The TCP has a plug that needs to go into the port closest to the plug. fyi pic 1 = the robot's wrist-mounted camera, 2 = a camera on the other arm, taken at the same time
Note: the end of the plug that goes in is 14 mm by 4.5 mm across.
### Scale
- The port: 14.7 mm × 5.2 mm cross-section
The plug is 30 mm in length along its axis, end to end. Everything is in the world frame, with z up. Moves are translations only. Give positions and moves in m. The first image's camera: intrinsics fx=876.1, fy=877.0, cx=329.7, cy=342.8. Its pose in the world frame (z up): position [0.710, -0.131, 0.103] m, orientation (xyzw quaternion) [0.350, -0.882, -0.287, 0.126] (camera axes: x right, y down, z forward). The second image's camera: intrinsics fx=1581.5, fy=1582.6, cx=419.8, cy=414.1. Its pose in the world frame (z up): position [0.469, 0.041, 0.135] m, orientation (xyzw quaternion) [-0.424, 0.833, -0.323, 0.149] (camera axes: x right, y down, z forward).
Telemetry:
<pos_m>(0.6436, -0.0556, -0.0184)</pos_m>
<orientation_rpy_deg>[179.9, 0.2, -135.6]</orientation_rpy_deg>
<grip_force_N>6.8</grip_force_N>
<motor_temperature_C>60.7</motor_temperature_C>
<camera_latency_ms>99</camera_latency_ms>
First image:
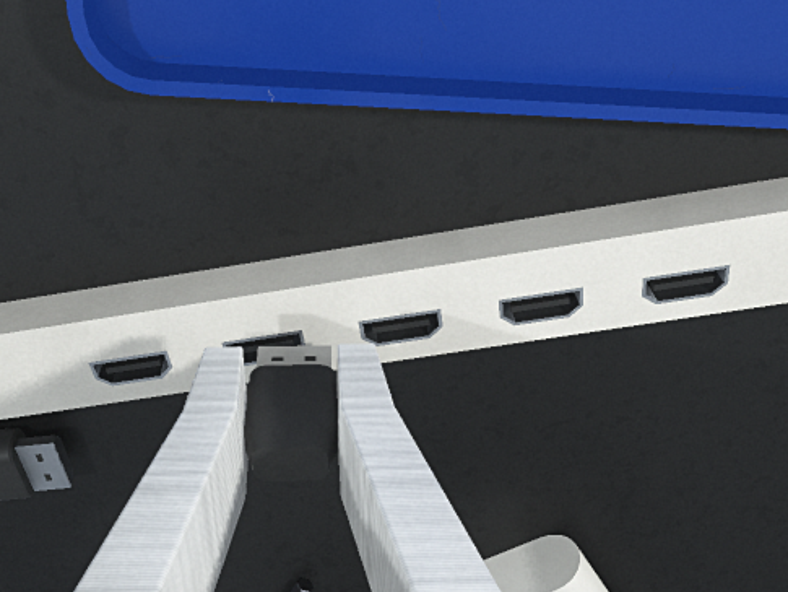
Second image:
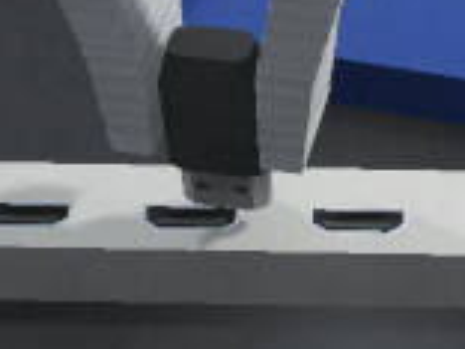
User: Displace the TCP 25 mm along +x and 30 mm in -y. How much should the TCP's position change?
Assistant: (0.0250, -0.0300, 0.0000)
